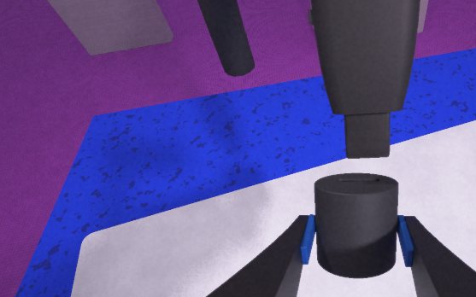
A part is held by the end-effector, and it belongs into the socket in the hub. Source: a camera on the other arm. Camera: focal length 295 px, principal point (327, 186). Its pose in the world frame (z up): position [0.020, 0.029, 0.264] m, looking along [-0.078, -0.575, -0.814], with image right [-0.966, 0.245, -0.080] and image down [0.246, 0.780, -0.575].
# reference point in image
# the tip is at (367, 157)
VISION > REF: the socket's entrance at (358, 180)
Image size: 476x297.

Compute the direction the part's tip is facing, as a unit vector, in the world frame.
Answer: [0.12, 0.50, -0.86]
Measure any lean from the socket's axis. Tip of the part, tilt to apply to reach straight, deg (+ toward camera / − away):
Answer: 9°
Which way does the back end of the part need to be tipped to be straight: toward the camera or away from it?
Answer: The back end needs to be tipped away from the camera.
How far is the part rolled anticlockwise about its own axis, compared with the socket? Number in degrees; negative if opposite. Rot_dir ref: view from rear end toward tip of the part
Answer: 0
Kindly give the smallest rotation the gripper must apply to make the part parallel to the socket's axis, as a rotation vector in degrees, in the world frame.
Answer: [8, -4, -1]
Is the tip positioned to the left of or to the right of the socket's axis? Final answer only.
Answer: Right
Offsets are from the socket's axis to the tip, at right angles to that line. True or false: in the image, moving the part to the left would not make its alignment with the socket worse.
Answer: True
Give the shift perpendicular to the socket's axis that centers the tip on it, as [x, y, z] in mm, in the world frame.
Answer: [0.9, -8.5, -6.5]
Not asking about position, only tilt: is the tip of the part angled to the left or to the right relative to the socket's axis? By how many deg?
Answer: Right, 2 deg
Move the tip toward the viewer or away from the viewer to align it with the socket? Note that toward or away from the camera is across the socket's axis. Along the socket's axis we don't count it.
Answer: Away
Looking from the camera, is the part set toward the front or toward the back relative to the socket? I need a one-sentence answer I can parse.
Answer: It is set toward the front.
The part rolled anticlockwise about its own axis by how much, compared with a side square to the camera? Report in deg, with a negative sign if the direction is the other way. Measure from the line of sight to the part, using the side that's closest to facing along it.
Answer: 2
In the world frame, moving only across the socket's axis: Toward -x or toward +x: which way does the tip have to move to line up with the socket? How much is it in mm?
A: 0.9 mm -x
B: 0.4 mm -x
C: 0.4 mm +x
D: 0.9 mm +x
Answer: D
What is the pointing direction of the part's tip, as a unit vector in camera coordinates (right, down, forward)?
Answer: [0.08, 0.91, 0.41]
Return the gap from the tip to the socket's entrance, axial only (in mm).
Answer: 11.2 mm
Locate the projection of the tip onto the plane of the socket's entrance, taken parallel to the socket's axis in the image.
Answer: (367, 186)
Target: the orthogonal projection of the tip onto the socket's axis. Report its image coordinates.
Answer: (358, 152)
